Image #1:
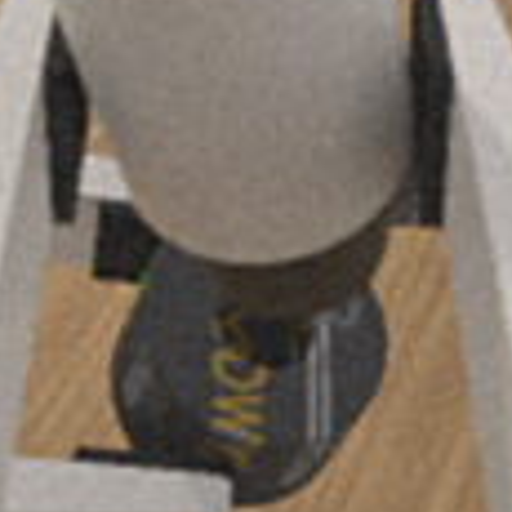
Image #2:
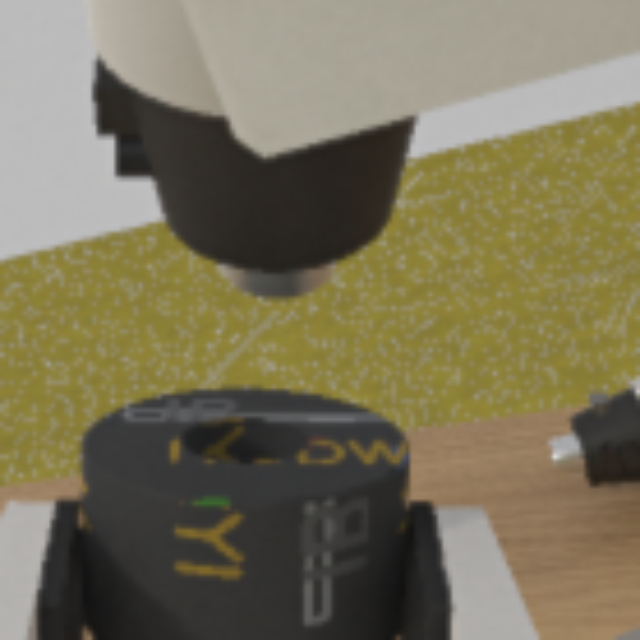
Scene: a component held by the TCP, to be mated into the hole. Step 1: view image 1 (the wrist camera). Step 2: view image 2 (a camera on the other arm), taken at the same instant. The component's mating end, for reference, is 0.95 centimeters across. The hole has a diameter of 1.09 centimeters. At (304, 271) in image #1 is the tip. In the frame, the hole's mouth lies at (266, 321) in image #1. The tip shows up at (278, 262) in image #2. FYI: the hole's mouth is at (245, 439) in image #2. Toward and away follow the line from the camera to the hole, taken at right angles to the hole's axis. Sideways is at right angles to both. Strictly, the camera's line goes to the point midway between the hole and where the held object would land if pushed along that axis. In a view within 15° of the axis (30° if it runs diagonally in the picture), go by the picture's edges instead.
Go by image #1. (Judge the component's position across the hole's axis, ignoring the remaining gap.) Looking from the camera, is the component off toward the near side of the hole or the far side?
Near side
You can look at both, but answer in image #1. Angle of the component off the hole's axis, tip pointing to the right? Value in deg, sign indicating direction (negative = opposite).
23
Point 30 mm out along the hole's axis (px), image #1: (352, 170)
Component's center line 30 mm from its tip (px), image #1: (252, 83)
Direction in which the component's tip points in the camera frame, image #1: [0.19, 0.69, 0.69]
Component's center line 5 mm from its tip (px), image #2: (277, 212)
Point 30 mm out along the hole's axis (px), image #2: (249, 75)
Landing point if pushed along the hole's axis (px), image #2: (275, 440)
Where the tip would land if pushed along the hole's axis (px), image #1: (263, 342)
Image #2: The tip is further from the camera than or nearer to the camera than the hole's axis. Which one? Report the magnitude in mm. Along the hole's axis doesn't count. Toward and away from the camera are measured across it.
Nearer, 0.2 mm
